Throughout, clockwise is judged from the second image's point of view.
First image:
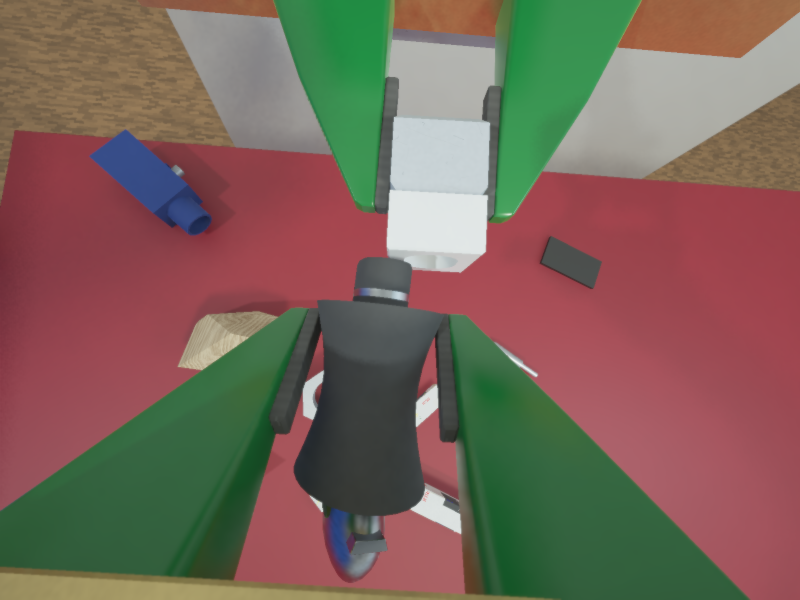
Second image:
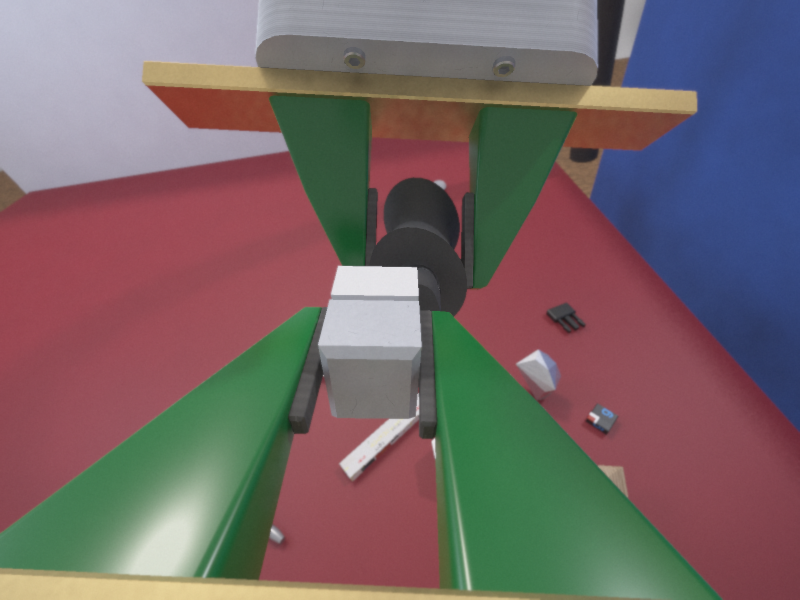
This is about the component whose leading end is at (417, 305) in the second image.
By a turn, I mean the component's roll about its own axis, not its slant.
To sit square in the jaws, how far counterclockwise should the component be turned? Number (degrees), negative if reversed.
-22

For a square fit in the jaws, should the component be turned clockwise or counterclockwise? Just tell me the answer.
clockwise
